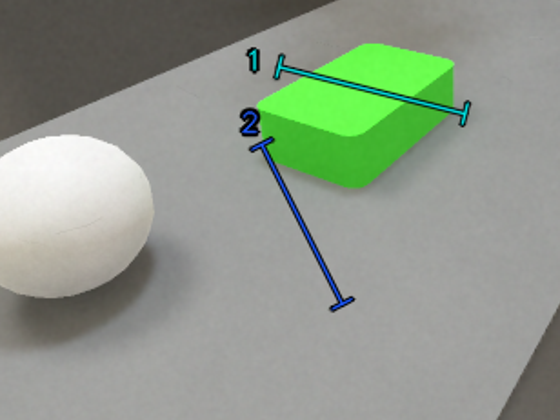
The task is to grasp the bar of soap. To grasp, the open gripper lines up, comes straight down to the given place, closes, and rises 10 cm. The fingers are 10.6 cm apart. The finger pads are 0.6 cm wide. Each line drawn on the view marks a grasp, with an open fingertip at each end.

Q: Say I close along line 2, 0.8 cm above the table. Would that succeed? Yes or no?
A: No
